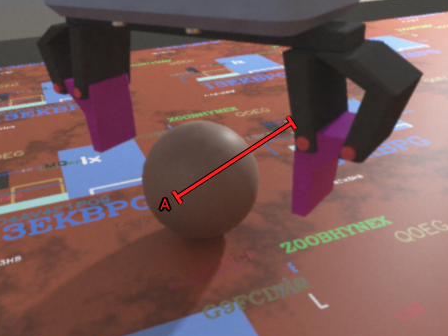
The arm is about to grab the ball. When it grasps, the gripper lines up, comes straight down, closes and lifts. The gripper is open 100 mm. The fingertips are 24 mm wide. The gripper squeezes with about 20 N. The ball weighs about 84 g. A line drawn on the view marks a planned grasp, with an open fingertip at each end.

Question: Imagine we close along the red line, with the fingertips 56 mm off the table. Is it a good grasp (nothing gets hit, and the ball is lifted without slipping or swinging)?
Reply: No
